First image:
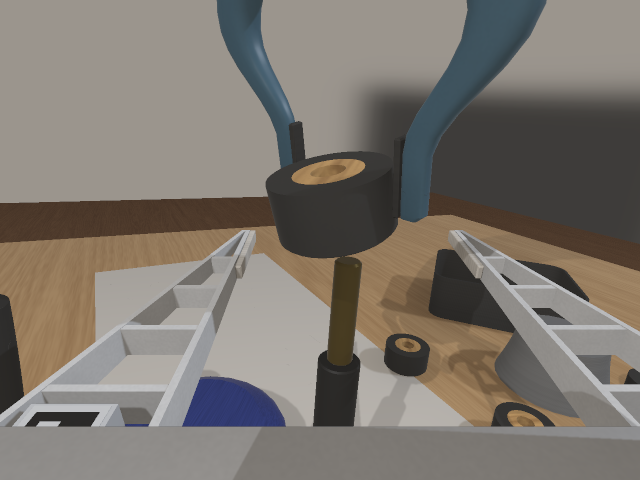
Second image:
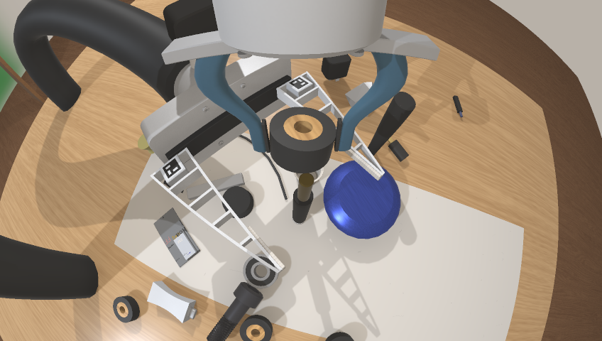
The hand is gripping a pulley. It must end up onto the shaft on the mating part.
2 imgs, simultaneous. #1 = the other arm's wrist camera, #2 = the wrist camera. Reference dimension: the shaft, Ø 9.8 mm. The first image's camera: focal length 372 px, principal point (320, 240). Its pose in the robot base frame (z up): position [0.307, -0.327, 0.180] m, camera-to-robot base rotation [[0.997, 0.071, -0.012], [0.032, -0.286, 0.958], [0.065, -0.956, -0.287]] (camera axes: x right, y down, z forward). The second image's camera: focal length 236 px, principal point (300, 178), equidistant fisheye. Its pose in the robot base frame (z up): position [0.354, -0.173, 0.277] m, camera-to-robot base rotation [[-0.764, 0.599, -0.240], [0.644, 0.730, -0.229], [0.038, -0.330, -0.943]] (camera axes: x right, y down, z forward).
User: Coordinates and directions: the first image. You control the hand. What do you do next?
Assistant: Swing the pulley's back end 13 degrees to the right and 12 degrees away from the viewer, pivoting on its bottom. Move the pulley 4.4 mm to the right and 13.3 mm away from the viewer. Then slide it straight on.
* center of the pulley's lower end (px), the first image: (337, 228)
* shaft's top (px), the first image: (348, 260)
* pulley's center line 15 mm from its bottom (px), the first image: (330, 182)
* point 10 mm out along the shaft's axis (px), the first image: (351, 233)
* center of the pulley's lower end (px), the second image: (300, 150)
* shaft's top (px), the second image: (306, 179)
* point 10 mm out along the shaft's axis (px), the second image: (307, 173)
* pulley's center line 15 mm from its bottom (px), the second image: (302, 131)
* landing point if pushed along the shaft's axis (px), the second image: (299, 160)
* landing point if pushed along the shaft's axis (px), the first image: (334, 273)

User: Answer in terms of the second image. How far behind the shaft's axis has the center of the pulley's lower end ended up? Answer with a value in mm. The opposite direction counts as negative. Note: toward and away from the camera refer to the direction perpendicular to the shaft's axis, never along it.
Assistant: 12.6

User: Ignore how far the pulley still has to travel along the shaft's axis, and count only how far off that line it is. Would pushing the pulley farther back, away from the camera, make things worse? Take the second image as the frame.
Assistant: Yes

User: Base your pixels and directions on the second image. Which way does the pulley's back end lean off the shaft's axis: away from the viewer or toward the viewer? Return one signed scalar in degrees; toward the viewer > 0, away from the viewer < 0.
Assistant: -17

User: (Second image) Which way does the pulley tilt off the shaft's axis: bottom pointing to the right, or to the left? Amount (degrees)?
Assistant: left, 1 degree

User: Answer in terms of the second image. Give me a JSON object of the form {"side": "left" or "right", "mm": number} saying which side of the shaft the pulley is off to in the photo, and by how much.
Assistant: {"side": "left", "mm": 6.2}

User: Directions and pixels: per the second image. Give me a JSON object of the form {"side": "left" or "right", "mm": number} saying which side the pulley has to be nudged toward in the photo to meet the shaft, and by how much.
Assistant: {"side": "right", "mm": 6.2}
